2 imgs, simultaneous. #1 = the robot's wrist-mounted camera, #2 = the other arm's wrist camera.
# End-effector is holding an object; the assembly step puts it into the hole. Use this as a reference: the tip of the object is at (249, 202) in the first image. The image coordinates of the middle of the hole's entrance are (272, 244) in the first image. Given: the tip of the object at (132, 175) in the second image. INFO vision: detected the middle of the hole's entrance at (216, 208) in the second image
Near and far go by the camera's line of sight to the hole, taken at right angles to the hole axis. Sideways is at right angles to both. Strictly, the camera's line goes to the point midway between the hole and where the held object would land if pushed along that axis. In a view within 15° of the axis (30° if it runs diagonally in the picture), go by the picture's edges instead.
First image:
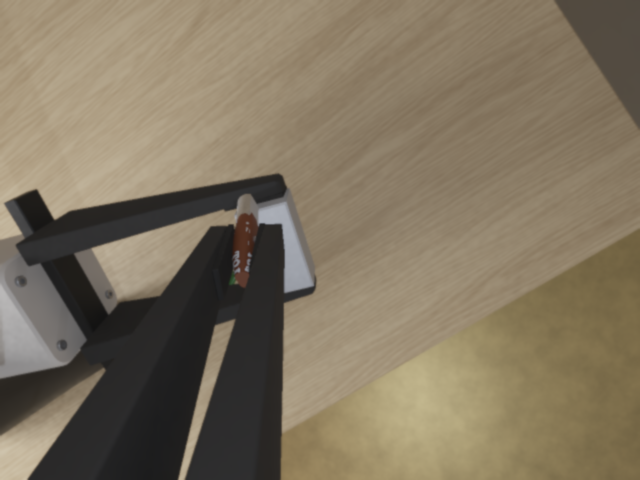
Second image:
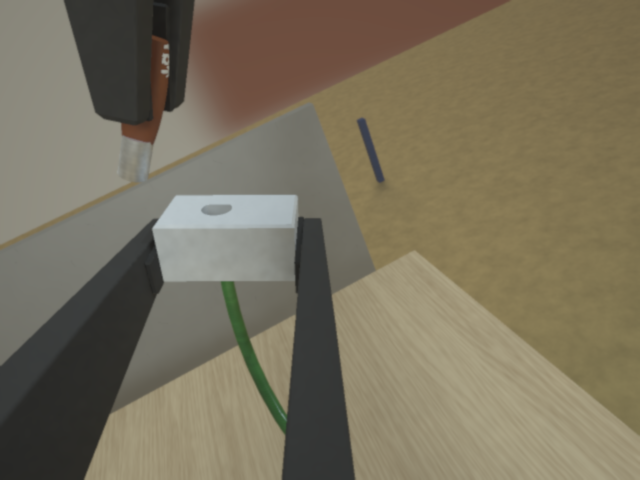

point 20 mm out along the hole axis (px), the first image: (266, 267)
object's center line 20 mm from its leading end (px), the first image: (247, 239)
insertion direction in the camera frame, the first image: [0.01, -0.41, 0.91]
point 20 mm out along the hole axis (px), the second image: (207, 142)
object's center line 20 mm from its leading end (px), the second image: (142, 108)
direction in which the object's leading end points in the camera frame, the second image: [-0.33, 0.83, 0.46]
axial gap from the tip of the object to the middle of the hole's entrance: 11 mm
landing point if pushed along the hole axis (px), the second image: (140, 209)
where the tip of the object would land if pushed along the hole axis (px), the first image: (253, 193)
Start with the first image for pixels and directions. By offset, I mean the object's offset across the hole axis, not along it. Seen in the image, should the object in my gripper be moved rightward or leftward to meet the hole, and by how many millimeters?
Rightward, 14 mm
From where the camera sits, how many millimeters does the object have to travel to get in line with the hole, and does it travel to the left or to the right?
14 mm, to the right
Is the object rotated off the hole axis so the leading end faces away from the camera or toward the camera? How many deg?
15.3 degrees toward
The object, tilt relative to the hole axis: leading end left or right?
left
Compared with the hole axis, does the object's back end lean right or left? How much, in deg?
11.9 degrees right
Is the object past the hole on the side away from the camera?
No
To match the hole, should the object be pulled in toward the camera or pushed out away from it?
Pushed out
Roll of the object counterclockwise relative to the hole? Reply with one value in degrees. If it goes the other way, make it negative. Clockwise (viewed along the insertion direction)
5.6
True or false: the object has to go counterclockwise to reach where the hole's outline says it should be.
False.
